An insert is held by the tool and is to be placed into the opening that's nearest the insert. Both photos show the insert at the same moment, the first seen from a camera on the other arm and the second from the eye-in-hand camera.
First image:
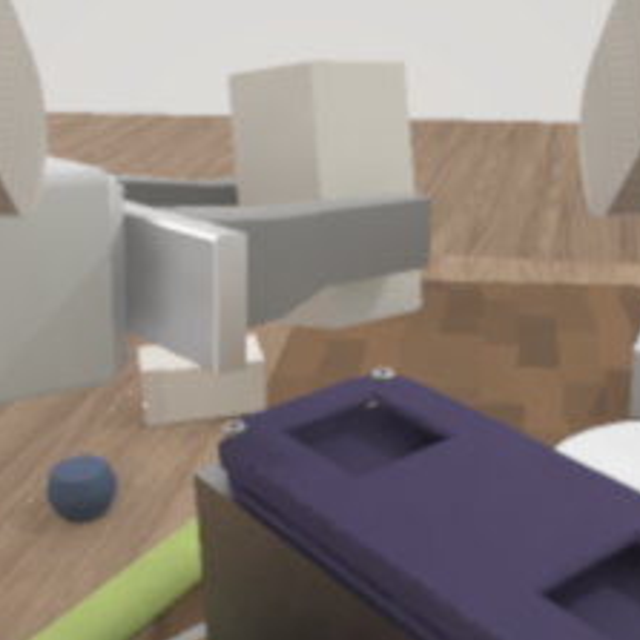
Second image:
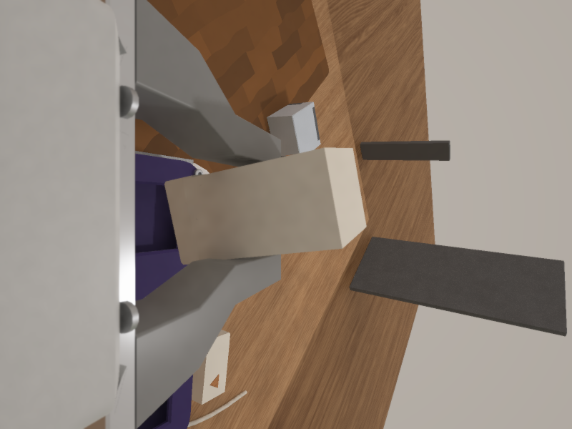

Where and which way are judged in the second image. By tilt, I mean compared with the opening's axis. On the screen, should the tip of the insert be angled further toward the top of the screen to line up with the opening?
Yes

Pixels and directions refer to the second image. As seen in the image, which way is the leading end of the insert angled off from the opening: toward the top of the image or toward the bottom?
bottom

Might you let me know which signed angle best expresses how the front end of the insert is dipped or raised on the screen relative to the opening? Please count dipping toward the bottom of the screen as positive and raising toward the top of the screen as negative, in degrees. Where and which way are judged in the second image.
+13°

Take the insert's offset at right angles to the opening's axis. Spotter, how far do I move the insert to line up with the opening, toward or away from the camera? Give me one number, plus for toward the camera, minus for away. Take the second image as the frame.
-5.5 mm

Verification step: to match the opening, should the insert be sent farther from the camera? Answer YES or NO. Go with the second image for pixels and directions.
YES

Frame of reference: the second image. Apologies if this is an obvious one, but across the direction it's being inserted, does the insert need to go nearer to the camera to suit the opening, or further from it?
further

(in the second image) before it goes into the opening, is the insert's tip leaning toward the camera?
yes

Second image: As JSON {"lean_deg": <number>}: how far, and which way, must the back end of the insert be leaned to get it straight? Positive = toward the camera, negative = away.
{"lean_deg": 5}

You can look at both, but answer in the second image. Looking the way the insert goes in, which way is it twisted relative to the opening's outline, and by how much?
Counterclockwise, 9°

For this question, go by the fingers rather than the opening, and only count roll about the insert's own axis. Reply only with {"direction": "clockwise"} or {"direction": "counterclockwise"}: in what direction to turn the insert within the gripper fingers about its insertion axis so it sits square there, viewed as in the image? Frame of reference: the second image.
{"direction": "clockwise"}

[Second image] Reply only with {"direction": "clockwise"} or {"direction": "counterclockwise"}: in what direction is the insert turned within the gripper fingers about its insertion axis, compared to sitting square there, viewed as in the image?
{"direction": "counterclockwise"}

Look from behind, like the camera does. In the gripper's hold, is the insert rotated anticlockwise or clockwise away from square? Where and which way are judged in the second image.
It's rotated anticlockwise by 9 degrees.

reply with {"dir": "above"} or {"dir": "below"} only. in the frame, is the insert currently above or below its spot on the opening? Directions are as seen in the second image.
{"dir": "above"}
